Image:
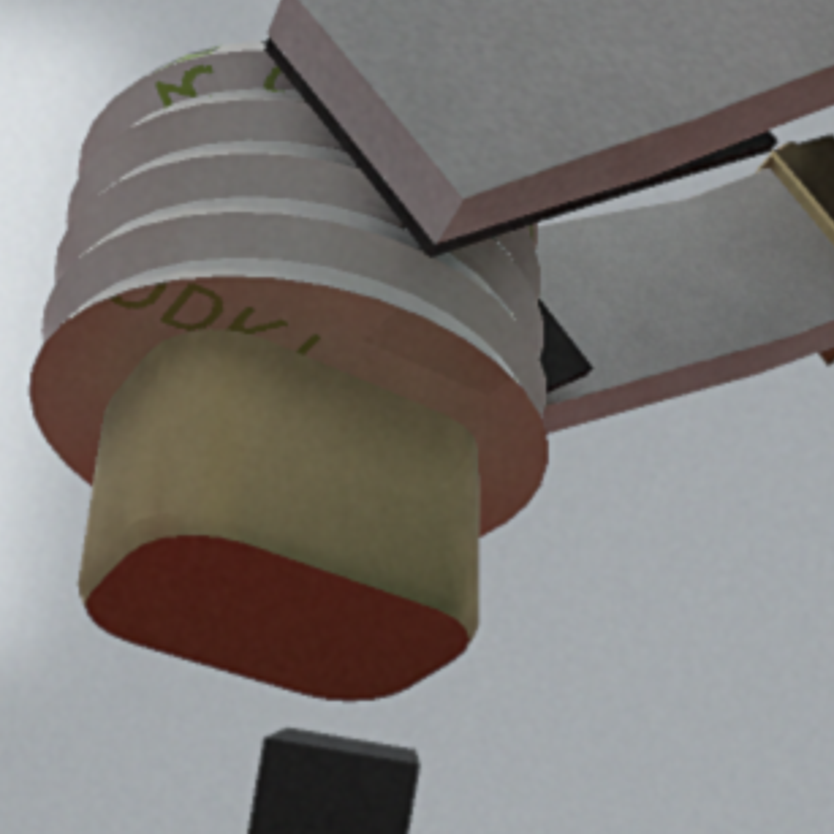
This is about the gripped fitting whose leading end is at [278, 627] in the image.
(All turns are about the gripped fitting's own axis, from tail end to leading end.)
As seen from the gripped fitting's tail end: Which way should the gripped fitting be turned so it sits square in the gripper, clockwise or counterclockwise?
clockwise

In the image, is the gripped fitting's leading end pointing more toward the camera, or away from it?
toward

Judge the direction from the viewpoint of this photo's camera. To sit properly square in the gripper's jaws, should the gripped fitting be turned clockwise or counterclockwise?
counterclockwise
